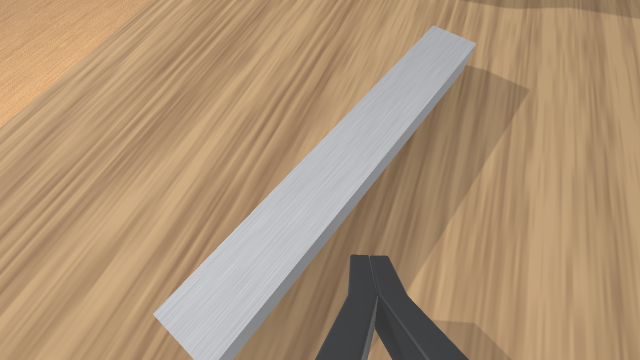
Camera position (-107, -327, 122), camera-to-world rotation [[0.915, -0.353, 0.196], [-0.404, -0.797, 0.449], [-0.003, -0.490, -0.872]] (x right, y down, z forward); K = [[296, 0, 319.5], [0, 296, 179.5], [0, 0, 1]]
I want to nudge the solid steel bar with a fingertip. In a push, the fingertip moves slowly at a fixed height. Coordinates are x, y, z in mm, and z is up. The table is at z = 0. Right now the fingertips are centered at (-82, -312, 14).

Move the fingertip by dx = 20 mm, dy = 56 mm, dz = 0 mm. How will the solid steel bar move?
It slides, and turns clockwise by about 10° (seen from above).

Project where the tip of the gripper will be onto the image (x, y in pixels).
(347, 138)

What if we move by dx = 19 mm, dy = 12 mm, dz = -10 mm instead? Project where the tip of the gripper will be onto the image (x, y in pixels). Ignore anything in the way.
(392, 231)

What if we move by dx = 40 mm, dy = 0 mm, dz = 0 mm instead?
(461, 228)

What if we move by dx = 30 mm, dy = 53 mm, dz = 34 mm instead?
(385, 74)

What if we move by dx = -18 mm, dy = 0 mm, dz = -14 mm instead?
(320, 299)

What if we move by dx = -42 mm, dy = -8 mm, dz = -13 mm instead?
(269, 348)
